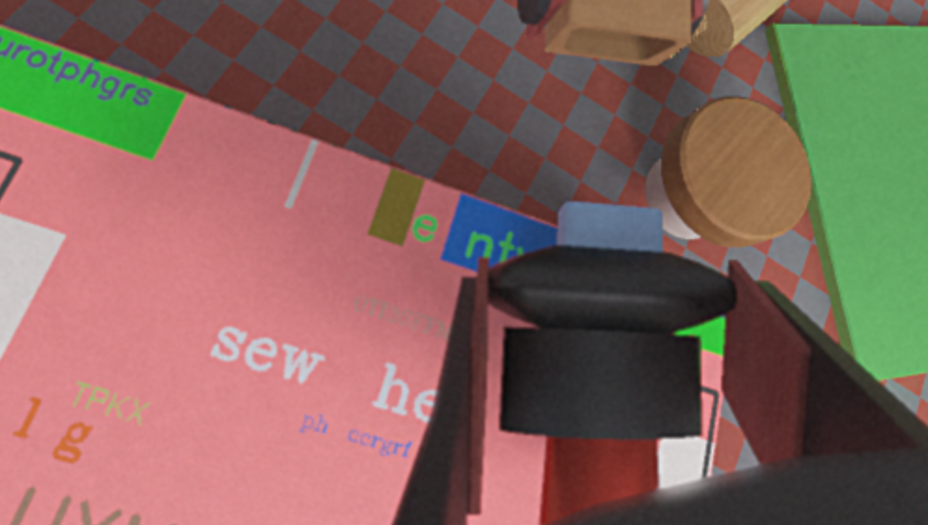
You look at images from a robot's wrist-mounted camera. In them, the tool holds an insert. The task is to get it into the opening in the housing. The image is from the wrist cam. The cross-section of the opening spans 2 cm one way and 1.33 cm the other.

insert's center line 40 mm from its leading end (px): (602, 455)
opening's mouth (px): (615, 45)
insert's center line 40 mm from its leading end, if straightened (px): (602, 455)
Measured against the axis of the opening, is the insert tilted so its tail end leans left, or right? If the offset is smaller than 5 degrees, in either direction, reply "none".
none
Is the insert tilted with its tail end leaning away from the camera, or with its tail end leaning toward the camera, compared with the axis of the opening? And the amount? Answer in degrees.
0 degrees
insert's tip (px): (606, 209)
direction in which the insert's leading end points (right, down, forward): [0.05, -0.96, 0.27]
